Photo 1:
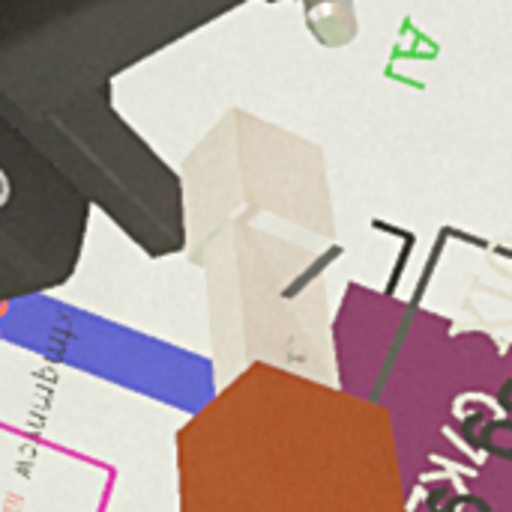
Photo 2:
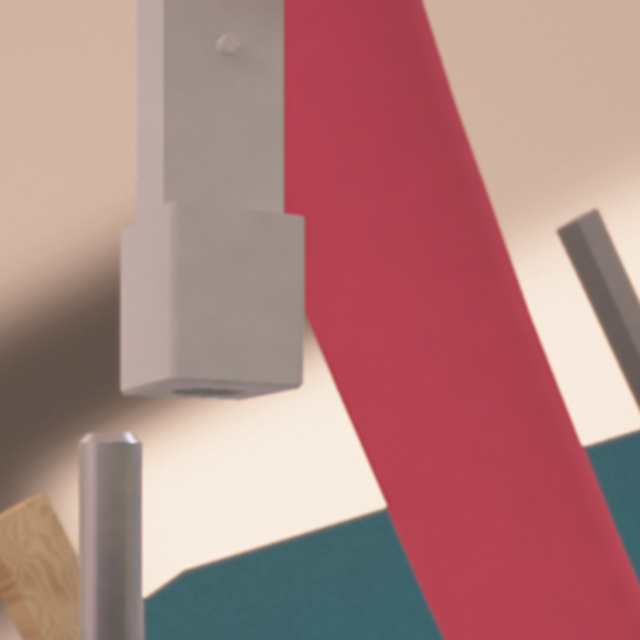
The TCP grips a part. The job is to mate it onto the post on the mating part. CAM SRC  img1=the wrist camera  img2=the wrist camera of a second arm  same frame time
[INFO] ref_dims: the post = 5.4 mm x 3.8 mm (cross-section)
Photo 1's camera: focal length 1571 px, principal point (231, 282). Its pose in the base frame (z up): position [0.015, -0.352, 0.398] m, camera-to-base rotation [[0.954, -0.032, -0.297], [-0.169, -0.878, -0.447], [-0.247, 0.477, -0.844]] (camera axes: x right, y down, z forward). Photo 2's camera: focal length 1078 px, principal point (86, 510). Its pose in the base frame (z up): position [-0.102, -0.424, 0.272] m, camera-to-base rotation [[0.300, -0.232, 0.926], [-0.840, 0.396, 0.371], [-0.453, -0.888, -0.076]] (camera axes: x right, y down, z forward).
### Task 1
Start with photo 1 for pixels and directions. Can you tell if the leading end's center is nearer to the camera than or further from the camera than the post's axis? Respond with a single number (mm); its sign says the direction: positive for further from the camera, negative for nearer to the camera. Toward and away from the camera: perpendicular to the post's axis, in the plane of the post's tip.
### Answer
11.8
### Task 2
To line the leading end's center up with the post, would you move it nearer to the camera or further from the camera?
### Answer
Nearer
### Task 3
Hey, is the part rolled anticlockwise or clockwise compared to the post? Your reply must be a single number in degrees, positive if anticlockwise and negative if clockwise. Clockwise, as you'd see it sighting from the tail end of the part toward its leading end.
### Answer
23
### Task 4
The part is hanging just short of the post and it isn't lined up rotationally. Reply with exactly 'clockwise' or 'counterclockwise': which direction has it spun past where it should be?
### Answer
counterclockwise
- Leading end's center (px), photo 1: (251, 154)
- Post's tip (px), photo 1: (332, 31)
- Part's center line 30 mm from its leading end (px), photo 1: (281, 420)
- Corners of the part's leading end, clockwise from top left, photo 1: (232, 103), (325, 146), (268, 202), (177, 163)
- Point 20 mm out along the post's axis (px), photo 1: (356, 199)
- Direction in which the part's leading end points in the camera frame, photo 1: [-0.07, -0.76, 0.64]
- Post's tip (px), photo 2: (110, 434)
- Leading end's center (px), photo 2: (209, 392)
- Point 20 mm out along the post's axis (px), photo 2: (109, 193)
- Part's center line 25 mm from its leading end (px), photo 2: (209, 43)
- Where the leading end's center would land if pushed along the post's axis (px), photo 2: (209, 423)
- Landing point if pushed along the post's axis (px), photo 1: (249, 137)
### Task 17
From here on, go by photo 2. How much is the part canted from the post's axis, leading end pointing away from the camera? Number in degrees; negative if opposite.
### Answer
-1
